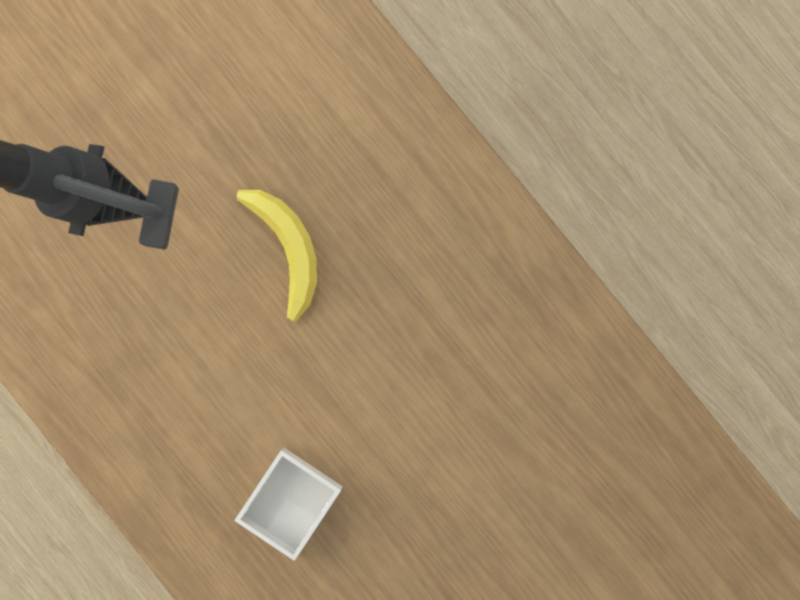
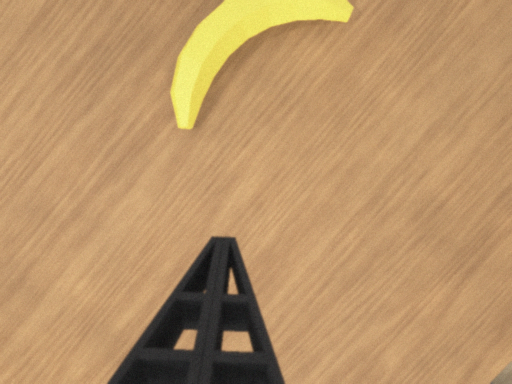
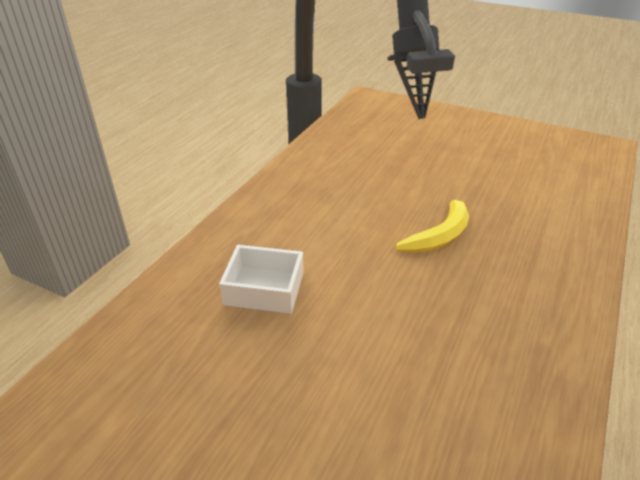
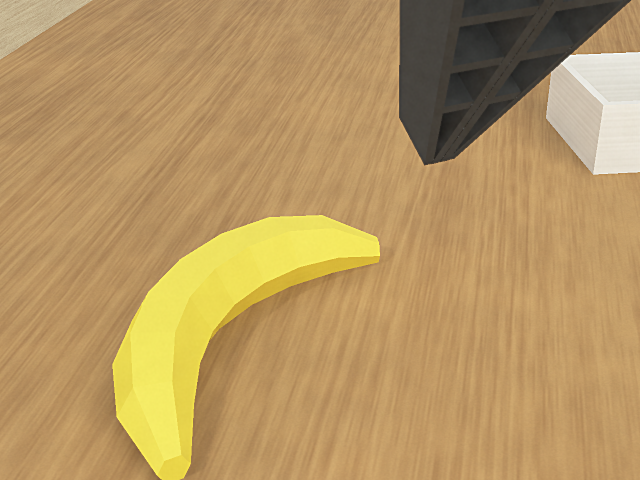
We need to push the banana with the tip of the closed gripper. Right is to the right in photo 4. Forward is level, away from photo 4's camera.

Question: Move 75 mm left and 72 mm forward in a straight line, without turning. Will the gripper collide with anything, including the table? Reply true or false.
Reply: false
